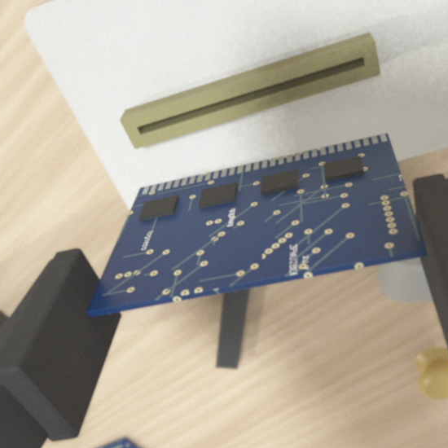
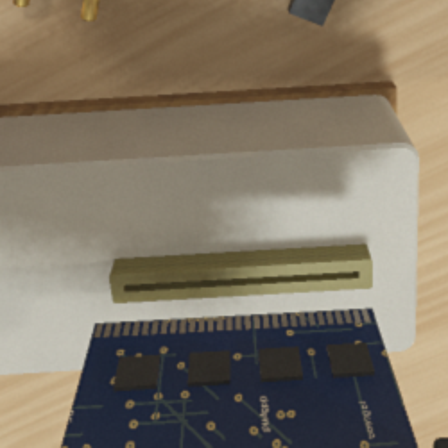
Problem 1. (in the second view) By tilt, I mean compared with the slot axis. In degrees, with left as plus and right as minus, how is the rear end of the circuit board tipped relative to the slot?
-3°

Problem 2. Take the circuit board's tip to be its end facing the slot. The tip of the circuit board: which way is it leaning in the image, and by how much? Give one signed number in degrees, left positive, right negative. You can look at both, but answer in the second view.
3°

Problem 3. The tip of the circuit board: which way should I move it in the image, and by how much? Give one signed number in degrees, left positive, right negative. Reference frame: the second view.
-3°

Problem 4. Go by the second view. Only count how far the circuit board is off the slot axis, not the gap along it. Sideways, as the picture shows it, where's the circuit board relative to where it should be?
Too far left

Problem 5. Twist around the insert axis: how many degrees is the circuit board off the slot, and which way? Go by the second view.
3°, clockwise

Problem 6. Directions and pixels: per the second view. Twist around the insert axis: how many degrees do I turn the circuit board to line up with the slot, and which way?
3°, counterclockwise

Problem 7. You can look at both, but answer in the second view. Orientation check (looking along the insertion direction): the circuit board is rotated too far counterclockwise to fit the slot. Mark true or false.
False

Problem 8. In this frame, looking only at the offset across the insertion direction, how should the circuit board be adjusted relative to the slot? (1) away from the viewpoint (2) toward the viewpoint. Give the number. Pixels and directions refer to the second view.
1

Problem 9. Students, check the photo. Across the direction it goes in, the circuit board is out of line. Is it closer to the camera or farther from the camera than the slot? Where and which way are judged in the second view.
Closer

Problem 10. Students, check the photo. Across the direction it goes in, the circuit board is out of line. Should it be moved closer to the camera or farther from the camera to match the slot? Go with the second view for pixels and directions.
Farther
